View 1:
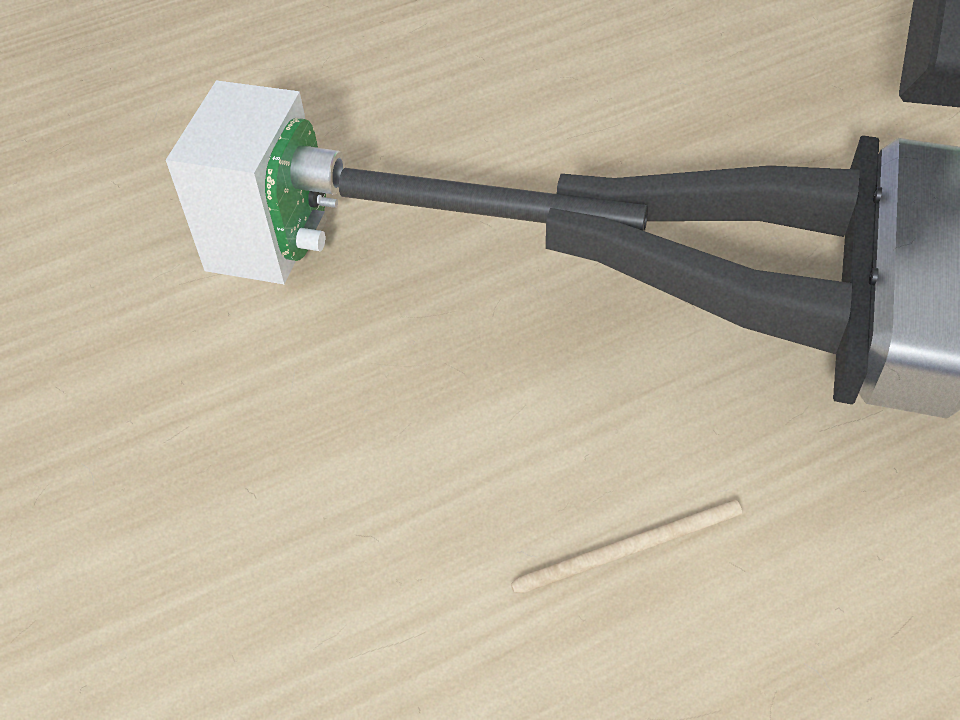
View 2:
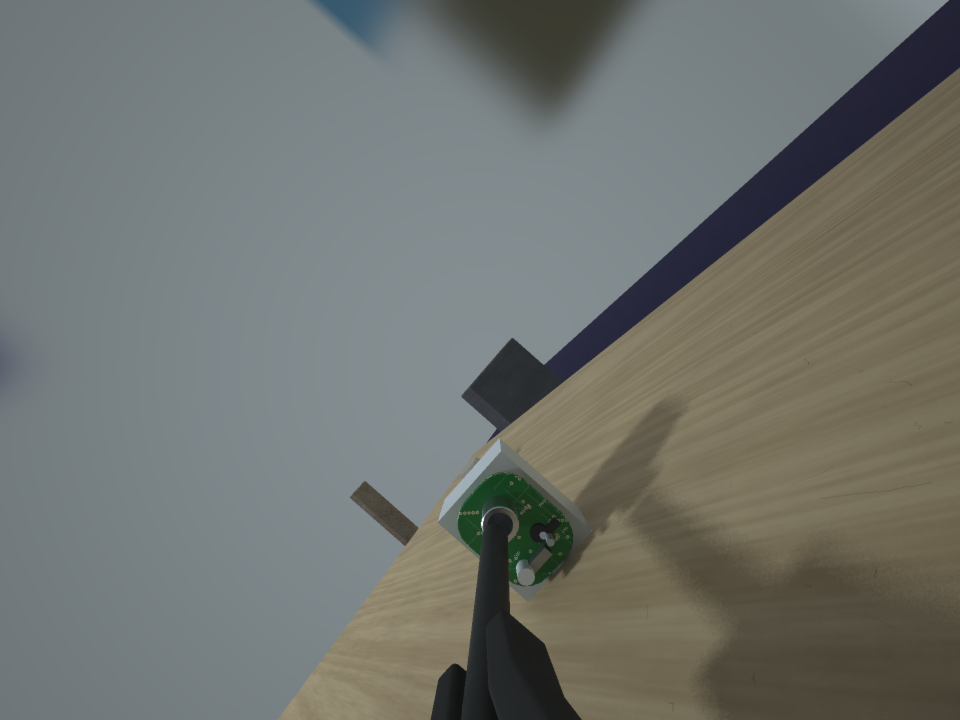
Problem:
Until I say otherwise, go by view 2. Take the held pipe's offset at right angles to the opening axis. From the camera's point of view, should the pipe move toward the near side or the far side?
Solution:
Toward the near side.
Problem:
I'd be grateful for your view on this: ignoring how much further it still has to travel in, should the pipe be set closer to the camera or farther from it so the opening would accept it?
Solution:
closer
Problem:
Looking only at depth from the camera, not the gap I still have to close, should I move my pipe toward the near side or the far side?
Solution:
Toward the near side.
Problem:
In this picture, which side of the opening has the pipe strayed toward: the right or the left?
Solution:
It has strayed toward the left.
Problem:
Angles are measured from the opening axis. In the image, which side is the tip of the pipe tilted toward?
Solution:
Right
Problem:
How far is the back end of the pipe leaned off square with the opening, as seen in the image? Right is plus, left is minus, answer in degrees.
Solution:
-2°
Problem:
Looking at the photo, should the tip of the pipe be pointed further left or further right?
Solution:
It should be pointed further left.
